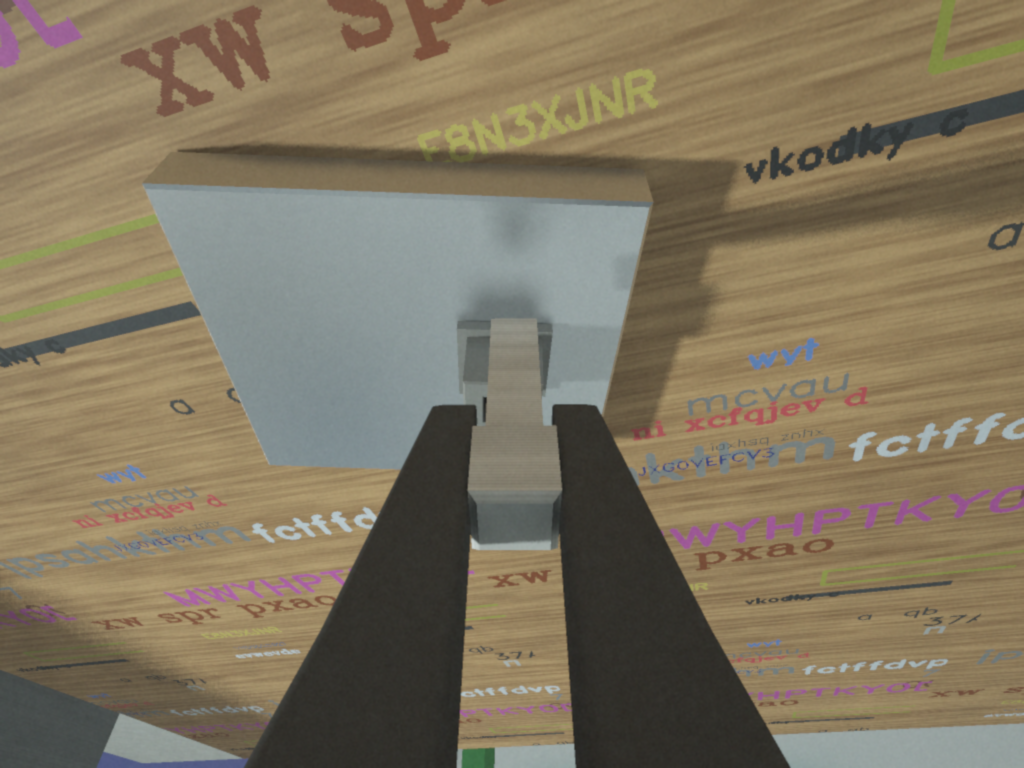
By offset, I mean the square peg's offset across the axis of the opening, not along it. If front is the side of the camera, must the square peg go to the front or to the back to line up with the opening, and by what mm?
To the back, 20.0 mm.

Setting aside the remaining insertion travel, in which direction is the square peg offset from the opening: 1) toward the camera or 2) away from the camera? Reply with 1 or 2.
1

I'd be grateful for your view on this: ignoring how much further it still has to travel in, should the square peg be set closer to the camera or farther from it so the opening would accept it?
farther

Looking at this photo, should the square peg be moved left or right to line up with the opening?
It should be moved left.

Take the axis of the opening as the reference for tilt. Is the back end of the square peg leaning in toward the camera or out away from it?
toward

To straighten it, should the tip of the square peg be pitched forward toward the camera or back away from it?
The tip should be pitched forward toward the camera.
